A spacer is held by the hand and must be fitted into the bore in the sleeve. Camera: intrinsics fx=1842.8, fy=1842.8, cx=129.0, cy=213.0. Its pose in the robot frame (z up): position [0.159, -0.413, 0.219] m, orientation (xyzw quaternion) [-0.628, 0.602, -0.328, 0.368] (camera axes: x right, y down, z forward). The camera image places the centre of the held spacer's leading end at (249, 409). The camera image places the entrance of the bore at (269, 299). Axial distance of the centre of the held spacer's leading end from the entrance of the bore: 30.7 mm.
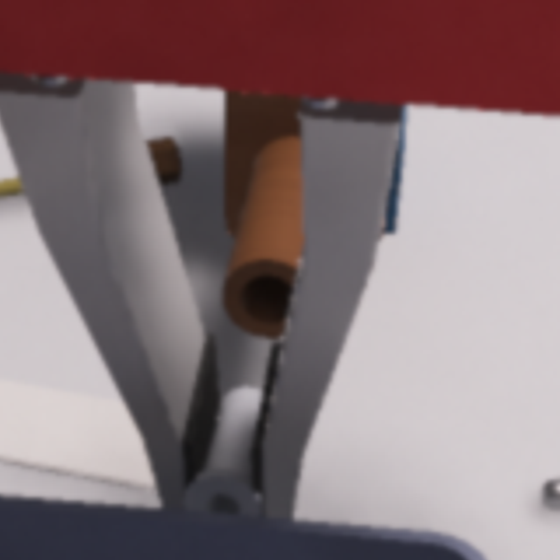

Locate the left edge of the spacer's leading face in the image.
(222, 403)
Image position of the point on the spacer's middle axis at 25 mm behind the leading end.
(224, 501)
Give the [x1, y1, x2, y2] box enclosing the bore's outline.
[240, 275, 297, 323]
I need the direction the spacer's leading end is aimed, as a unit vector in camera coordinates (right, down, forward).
[0.22, -0.51, 0.83]
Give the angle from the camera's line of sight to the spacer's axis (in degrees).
38°
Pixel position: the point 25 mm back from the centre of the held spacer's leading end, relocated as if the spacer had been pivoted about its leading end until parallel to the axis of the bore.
(230, 501)
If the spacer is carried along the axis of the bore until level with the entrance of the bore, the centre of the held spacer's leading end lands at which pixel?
(269, 311)
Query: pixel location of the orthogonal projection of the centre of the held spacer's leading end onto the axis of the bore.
(248, 397)
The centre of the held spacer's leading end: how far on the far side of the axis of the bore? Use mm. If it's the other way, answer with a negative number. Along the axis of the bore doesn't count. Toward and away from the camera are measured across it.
3
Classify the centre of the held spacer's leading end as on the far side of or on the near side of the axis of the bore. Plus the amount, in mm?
far side, 3 mm
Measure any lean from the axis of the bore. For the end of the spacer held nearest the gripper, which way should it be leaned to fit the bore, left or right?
right
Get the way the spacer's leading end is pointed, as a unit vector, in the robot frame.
[0.99, -0.16, 0.00]
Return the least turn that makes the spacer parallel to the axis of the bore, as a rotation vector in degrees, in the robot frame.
[0, 0, 2]
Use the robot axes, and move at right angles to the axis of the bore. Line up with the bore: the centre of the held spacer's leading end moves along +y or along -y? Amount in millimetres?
0 mm
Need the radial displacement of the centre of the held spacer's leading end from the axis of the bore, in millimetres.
3 mm
